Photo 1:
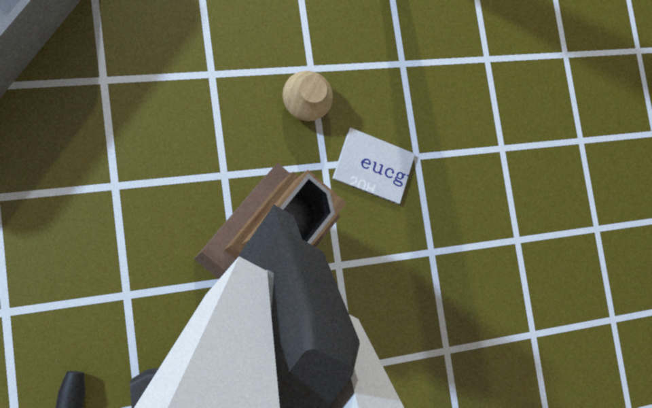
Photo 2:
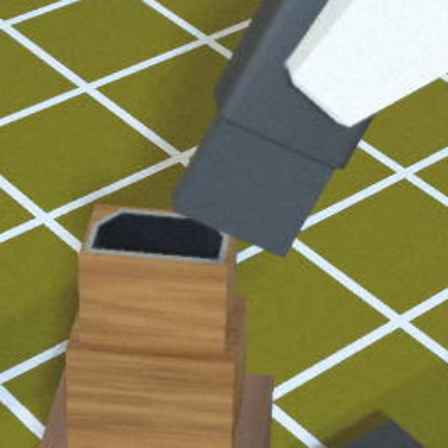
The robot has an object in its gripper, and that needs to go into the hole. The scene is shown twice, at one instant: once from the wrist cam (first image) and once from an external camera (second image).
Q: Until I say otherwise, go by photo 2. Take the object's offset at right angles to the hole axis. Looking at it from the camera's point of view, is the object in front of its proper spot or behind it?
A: front

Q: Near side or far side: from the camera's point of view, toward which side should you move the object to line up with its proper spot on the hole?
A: Far side

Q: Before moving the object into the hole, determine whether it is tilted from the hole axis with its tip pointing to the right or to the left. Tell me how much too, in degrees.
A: Left, 26 degrees

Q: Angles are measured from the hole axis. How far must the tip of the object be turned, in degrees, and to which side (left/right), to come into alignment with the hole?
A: 26 degrees, right

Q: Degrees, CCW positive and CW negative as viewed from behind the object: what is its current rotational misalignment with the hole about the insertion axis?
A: 10°

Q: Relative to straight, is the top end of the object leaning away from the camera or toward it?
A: It leans 14 degrees away from the camera.
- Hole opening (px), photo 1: (299, 220)
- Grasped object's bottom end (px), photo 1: (267, 245)
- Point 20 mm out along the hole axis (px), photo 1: (316, 212)
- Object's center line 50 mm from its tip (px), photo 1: (295, 368)
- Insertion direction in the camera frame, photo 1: [-0.25, 0.13, 0.96]
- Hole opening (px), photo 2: (160, 235)
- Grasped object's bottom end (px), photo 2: (226, 222)
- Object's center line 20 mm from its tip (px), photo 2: (283, 120)
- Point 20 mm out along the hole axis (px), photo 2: (161, 137)
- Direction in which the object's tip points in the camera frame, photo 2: [-0.49, 0.86, 0.16]
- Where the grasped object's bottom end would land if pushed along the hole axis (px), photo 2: (225, 251)
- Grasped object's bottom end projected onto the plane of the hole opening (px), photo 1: (263, 247)

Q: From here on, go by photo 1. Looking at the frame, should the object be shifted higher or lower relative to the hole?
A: Higher
